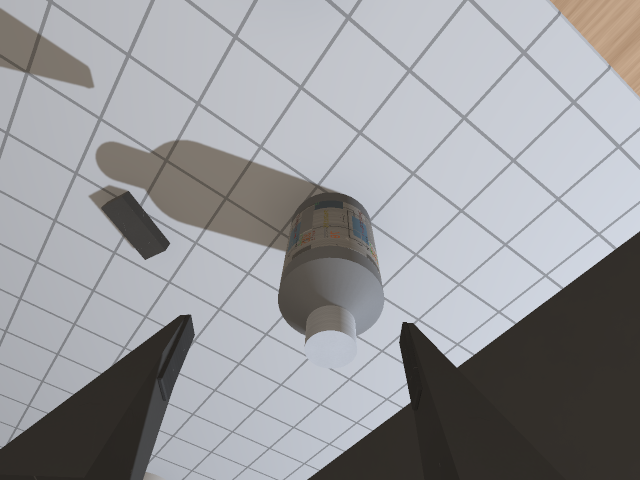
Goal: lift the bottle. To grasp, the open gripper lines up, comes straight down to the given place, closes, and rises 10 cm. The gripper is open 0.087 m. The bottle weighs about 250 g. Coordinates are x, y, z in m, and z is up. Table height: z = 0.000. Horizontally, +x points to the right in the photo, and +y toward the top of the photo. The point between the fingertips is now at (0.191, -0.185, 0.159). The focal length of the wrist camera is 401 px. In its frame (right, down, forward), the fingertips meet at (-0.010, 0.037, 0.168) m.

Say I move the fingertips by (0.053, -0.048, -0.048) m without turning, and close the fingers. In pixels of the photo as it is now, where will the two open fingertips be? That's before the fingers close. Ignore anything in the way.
(321, 330) and (471, 335)

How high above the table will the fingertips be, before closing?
0.111 m

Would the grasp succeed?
No

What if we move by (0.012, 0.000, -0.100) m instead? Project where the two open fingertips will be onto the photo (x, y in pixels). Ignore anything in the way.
(258, 215) and (396, 219)

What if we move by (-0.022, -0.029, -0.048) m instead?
(187, 303) and (342, 309)
